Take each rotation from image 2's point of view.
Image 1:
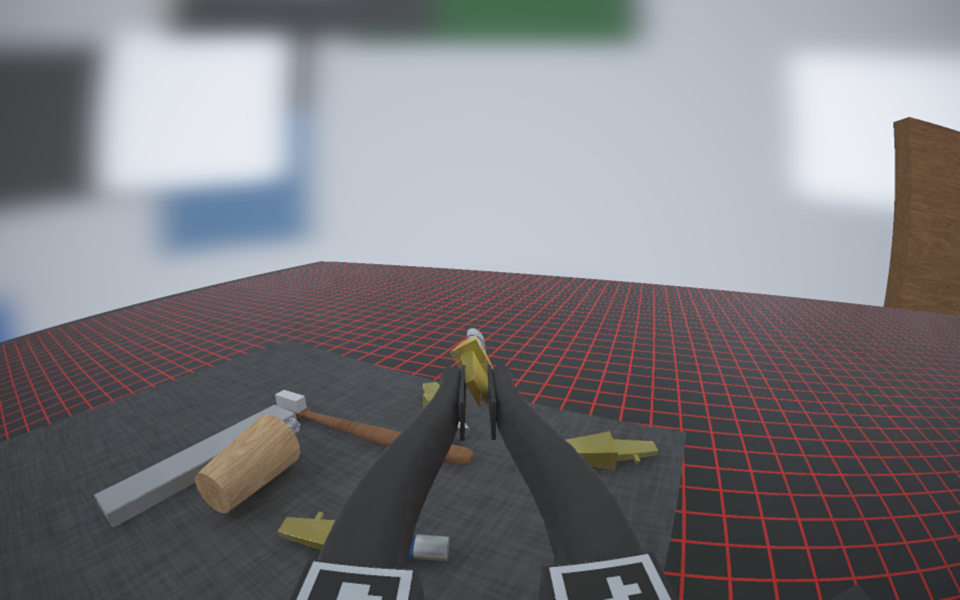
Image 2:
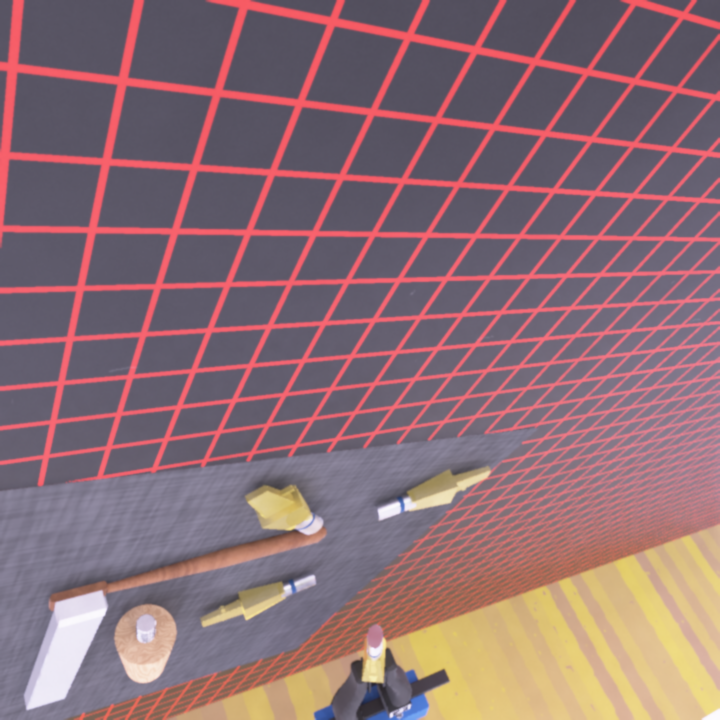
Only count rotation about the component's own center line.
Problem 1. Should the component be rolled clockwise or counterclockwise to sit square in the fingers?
Counterclockwise

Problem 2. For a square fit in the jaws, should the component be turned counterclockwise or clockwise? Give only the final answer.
Counterclockwise

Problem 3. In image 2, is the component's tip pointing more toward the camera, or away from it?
Toward
